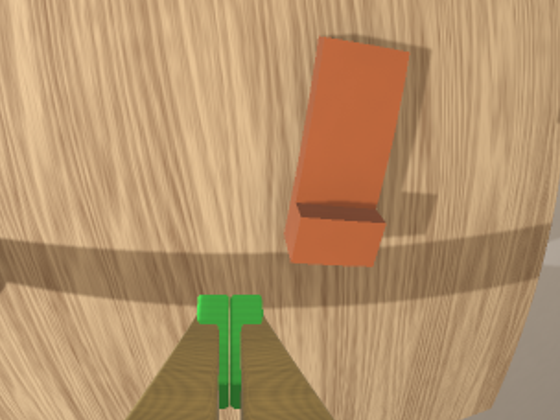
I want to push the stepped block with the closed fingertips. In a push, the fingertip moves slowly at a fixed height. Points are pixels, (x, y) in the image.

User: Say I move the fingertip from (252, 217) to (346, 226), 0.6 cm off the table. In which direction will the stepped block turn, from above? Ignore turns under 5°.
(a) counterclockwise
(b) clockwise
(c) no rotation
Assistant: a
